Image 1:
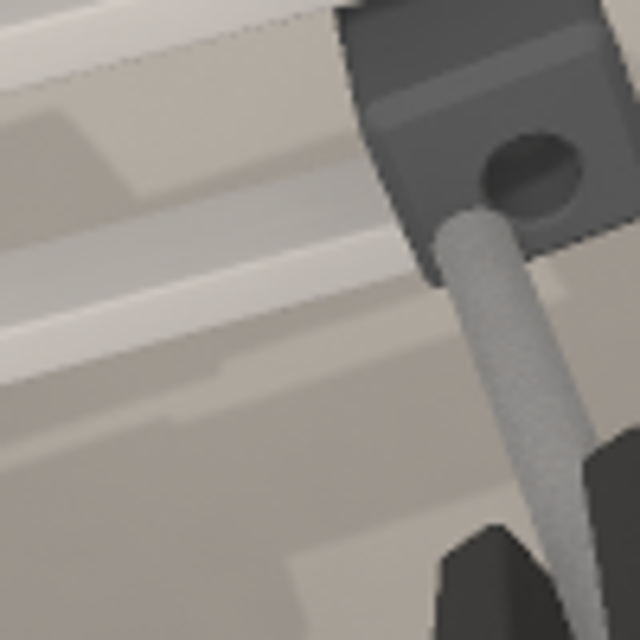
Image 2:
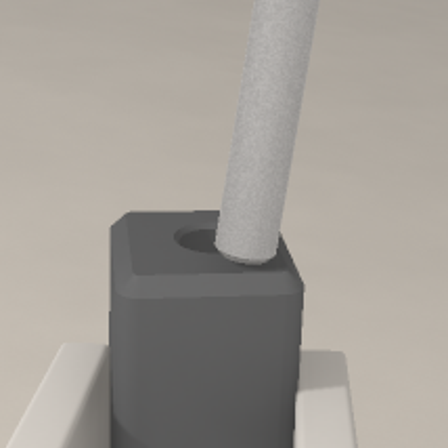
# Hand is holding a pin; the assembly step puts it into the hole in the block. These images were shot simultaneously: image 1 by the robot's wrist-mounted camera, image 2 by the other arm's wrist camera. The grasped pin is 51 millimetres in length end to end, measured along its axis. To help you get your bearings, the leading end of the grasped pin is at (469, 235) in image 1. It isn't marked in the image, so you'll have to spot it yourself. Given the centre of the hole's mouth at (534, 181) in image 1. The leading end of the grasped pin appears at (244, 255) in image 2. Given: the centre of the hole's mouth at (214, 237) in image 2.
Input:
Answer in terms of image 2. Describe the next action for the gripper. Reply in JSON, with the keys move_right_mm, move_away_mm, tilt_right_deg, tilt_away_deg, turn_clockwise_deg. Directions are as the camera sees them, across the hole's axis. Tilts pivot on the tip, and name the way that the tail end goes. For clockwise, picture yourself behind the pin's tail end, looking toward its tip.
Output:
{"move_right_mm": -3.6, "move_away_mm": 6.7, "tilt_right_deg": -7, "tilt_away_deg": -4, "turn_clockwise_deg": 0}
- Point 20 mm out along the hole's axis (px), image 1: (578, 308)
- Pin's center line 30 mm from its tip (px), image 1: (560, 466)
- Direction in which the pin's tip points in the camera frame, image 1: [-0.21, -0.62, 0.76]
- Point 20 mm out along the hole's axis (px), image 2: (220, 78)
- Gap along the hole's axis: 0.1 cm
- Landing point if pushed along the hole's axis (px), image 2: (244, 259)
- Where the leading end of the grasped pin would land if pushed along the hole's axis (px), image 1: (469, 231)
